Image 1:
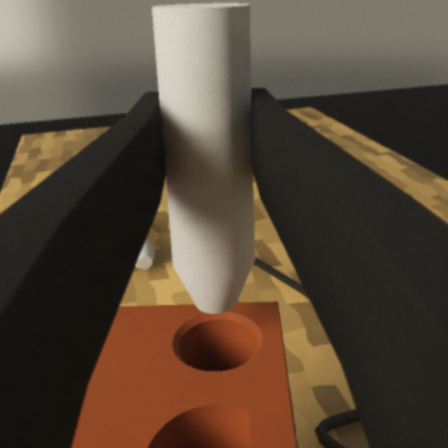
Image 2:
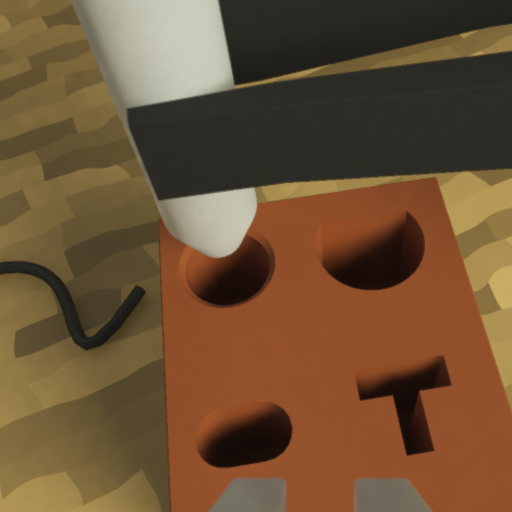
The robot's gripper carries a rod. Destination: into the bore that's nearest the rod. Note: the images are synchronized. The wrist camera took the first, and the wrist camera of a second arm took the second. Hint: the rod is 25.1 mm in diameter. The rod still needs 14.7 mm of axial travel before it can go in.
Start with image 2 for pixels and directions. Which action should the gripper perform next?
It's lined up and straight, so guide it straight in.
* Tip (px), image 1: (216, 300)
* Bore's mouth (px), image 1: (217, 339)
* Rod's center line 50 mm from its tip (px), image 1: (208, 150)
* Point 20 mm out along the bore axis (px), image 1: (215, 286)
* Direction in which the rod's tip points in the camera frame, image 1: [0.02, 0.94, 0.33]
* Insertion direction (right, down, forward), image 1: [0.02, 0.94, 0.33]
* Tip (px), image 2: (218, 237)
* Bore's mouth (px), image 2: (226, 264)
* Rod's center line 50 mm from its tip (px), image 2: (181, 112)
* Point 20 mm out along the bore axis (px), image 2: (215, 227)
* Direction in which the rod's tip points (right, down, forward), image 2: [0.03, 0.52, 0.86]
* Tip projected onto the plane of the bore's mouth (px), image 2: (226, 264)
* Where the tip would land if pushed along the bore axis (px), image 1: (218, 339)
